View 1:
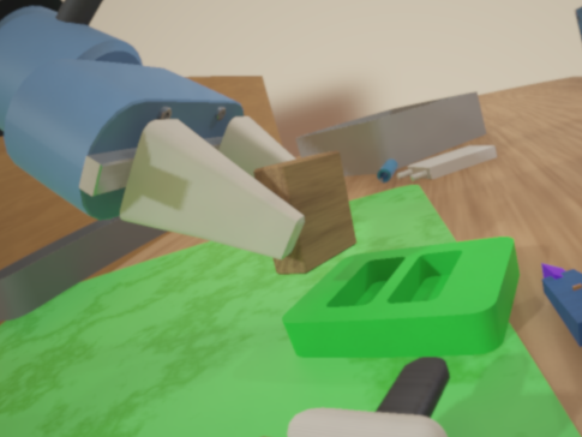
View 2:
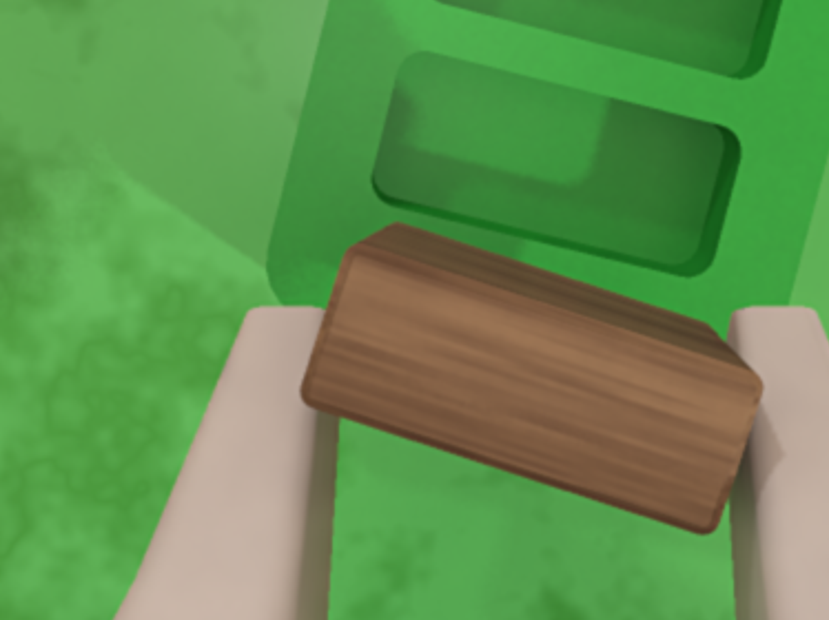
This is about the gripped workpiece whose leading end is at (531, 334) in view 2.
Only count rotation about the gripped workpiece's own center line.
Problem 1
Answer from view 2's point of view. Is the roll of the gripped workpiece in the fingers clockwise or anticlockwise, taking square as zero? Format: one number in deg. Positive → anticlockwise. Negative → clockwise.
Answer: -18
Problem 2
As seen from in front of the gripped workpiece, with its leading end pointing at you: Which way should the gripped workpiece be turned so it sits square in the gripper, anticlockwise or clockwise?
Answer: clockwise
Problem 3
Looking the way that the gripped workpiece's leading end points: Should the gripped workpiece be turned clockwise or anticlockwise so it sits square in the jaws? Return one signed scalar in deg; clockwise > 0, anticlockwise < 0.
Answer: -18
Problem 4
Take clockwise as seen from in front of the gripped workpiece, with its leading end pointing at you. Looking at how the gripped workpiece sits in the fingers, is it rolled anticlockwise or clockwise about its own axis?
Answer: anticlockwise
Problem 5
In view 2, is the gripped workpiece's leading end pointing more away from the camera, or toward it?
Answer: away
